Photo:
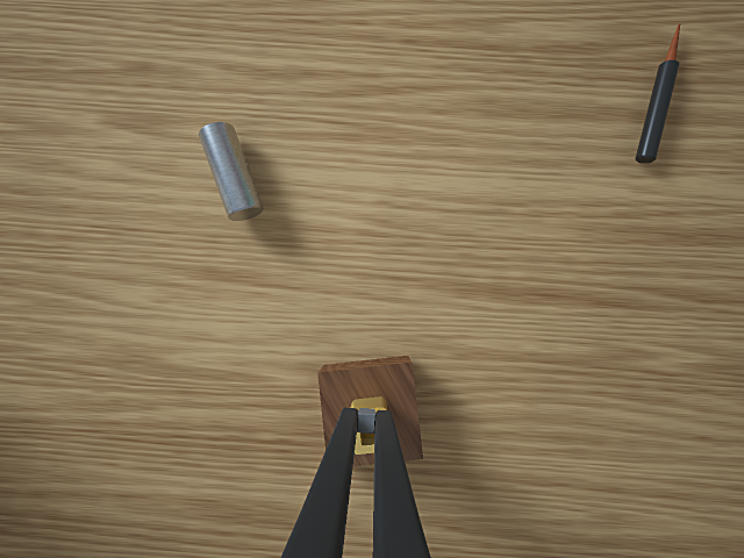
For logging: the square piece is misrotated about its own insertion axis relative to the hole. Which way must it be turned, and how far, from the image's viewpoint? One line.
counterclockwise 10 degrees
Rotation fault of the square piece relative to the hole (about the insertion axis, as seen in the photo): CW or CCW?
CW
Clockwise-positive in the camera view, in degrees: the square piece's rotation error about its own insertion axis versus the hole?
10°
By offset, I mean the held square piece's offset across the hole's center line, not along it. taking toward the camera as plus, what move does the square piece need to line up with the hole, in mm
-9.5 mm
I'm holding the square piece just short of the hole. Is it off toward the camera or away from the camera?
It's off toward the camera.
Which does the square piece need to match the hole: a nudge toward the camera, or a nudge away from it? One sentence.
It needs a nudge away from the camera.
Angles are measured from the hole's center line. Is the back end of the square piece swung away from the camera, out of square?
No
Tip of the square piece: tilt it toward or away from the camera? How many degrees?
Toward, 12°
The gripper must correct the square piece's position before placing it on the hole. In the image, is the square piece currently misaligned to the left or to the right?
To the left
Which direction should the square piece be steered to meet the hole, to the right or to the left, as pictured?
It should be steered to the right.
